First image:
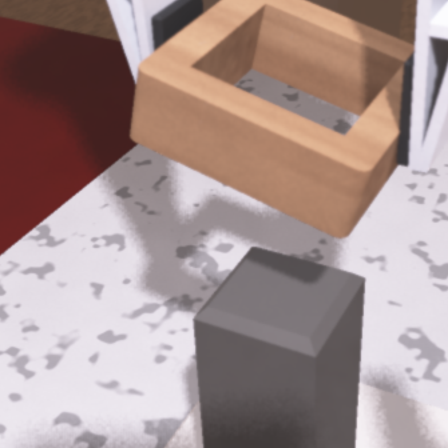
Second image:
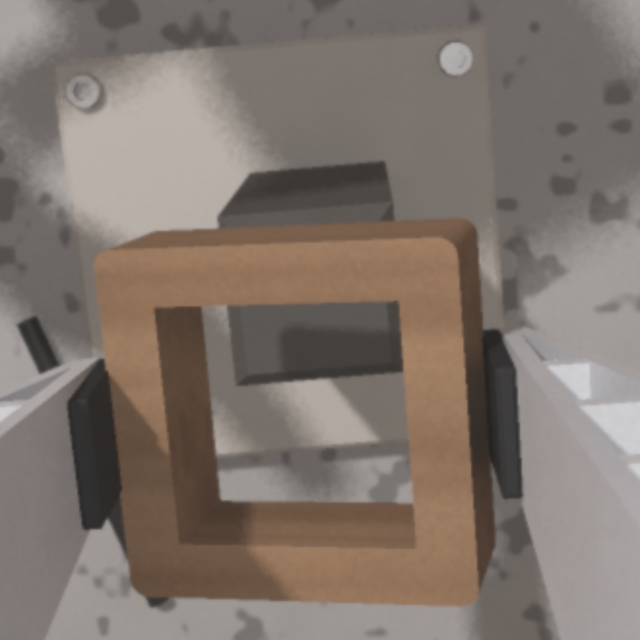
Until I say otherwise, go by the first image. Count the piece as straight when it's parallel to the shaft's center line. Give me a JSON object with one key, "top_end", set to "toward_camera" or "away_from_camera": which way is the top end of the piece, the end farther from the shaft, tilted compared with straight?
{"top_end": "toward_camera"}

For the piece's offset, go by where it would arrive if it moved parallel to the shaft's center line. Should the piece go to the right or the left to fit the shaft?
It should go to the left.

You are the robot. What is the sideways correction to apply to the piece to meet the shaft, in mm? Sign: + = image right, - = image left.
-0.8 mm

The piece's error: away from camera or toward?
Away from the camera.

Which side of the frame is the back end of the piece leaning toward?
Right
